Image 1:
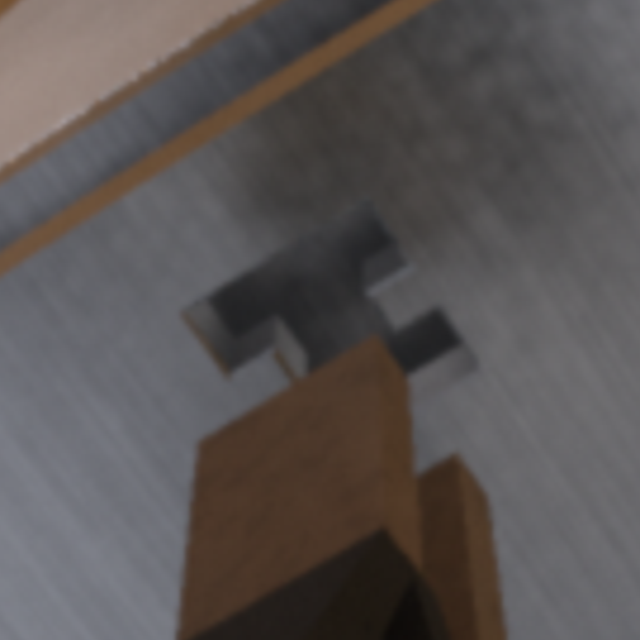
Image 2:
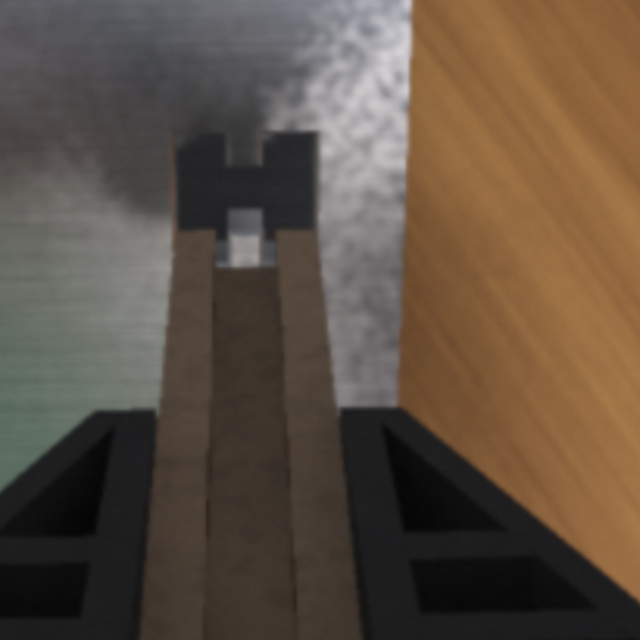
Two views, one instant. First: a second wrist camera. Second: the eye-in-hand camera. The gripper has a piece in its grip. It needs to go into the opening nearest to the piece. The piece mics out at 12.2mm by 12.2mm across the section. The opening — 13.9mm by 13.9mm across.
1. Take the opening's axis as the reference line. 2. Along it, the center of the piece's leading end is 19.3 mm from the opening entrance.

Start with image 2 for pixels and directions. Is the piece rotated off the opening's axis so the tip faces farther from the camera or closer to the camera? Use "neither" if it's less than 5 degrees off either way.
neither
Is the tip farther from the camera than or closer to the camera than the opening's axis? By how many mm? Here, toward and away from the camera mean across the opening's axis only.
0.8 mm farther
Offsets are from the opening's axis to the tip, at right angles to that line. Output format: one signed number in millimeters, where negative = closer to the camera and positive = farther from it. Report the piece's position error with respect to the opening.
0.8
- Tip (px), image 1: (344, 466)
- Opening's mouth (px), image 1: (333, 342)
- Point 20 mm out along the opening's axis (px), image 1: (332, 478)
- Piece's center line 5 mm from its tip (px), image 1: (344, 505)
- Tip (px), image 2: (246, 291)
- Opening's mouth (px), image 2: (245, 200)
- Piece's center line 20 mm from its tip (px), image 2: (248, 405)
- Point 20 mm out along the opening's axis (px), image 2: (246, 286)
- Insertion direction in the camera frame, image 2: [-0.01, -0.51, 0.86]
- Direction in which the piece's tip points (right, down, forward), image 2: [-0.01, -0.51, 0.86]
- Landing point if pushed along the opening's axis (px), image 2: (245, 207)
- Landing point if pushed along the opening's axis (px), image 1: (343, 335)
